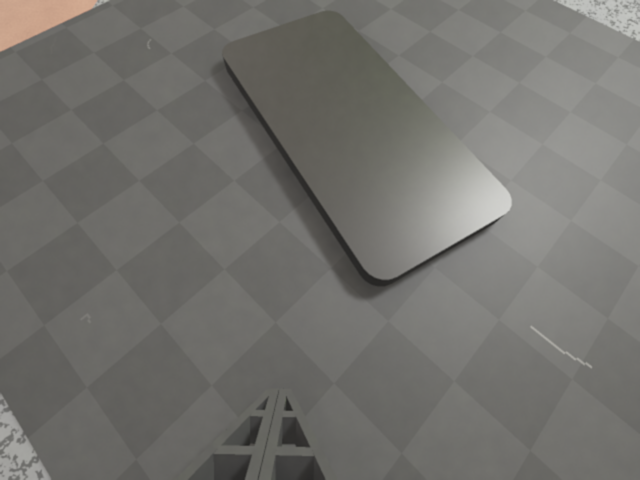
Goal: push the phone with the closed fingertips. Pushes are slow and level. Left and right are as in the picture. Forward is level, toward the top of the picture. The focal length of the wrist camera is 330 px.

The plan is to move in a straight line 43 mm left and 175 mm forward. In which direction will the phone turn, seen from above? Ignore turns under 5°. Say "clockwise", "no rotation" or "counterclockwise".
no rotation

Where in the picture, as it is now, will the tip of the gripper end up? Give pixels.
(213, 25)
